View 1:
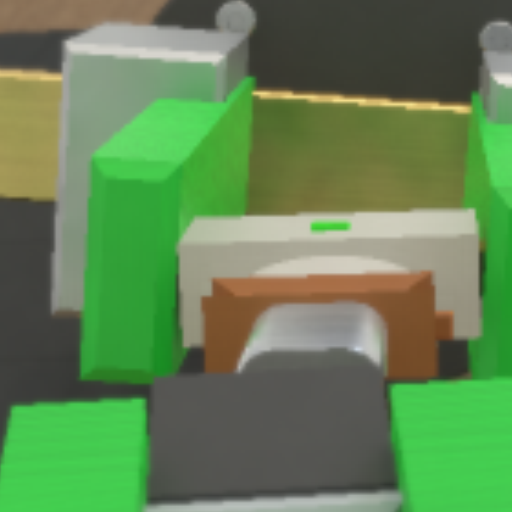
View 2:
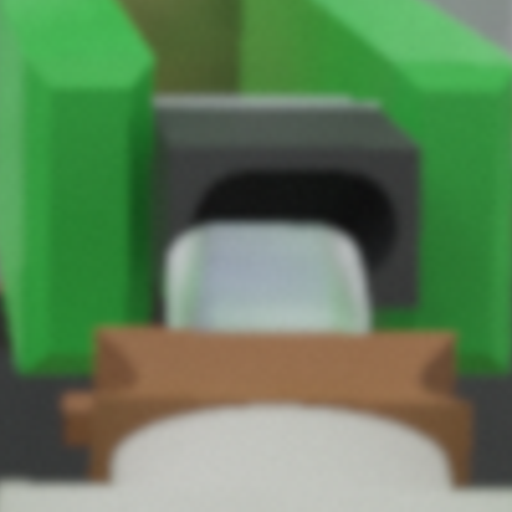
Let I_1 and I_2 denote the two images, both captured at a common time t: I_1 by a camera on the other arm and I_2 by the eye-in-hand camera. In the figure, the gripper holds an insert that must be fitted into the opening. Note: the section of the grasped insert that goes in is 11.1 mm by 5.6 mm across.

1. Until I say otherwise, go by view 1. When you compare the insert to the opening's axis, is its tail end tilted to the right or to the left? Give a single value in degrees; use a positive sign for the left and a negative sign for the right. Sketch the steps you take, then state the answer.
Tip at (308, 384)
50 mm back along its center line: (332, 277)
If it were straight, that would be at (289, 185)
The difference has a component of 36.6 px to the right
At about 10.85 px/mm, that's 36.6 / 10.85 = 3.4 mm
Its tail end leans asin(3.4 / 50) = 4° that way, so its tip points to the left
Final answer: -4

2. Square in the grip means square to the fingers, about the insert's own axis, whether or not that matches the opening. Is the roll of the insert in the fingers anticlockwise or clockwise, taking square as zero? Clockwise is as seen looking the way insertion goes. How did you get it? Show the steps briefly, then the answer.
Across its tip, its midline runs from (238, 386) to (379, 382)
Square in the fingers, that would run from (238, 379) to (379, 389)
So it's rolled about 6° clockwise
Final answer: Clockwise

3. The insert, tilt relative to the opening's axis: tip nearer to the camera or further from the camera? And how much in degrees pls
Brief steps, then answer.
Tip at (308, 384)
50 mm back along its center line: (332, 277)
If it were straight, that would be at (289, 185)
The difference has a component of 91.9 px further from the camera
At about 10.32 px/mm, that's 91.9 / 10.32 = 8.9 mm
Its tail end leans asin(8.9 / 50) = 10° that way, so its tip points nearer to the camera
Final answer: 10° nearer

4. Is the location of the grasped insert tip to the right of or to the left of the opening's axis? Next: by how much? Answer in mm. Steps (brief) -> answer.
Tip at (308, 384), opening at (270, 437)
Gap along the axis ≈ 11.2 mm
Pushed straight in, it lands at (314, 443)
Its miss has a component of 44.1 px to the right
Scale that way ≈ 14.5 px/mm
Offset = 44.1 / 14.5 = 3.0 mm
Final answer: 3.0 mm right

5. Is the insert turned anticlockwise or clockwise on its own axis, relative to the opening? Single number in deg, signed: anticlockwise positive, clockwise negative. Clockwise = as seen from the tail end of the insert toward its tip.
0
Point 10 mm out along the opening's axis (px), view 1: (267, 384)
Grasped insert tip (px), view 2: (264, 269)
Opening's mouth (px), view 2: (295, 228)
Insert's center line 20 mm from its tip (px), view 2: (274, 400)
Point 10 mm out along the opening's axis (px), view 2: (315, 255)
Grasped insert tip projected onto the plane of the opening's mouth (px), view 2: (244, 238)
